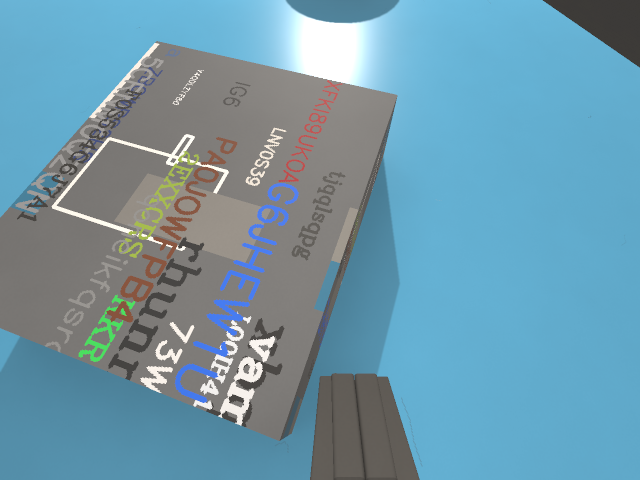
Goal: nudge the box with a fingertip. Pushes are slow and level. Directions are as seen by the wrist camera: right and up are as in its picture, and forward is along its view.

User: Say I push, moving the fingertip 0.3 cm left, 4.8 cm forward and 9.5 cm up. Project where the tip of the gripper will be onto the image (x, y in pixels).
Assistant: (336, 149)

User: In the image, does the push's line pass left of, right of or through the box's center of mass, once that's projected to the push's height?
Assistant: Right of it

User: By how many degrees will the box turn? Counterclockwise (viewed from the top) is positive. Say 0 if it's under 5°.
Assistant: 13

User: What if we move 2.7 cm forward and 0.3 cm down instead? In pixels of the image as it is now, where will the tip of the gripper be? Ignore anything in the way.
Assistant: (346, 377)
